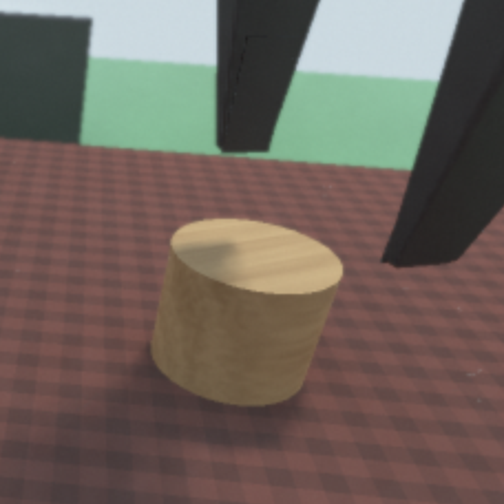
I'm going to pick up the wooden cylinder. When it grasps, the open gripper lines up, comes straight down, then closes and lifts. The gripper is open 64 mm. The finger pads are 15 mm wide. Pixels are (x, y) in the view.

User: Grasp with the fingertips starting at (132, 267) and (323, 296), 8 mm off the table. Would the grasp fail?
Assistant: Yes
